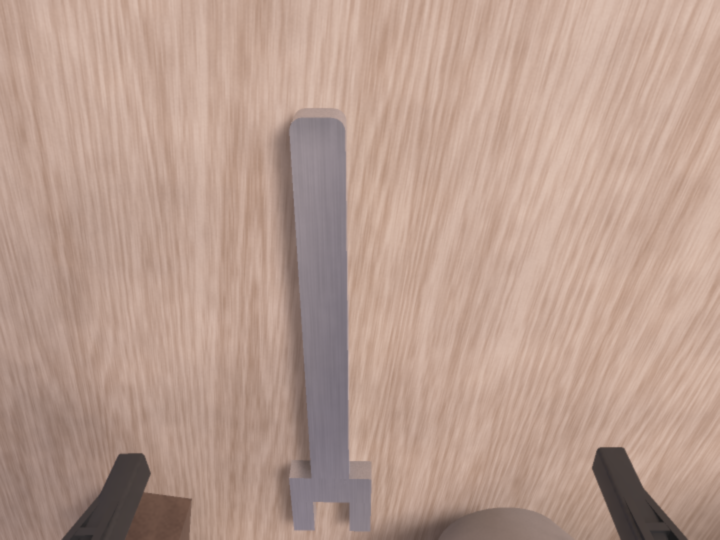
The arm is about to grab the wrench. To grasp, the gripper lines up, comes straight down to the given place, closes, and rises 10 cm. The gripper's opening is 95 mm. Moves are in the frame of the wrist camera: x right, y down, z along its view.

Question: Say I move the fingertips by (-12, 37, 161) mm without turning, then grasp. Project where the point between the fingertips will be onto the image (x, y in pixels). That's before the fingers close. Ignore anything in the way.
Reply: (339, 425)

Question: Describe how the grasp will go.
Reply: It's held firmly, and lifts cleanly.
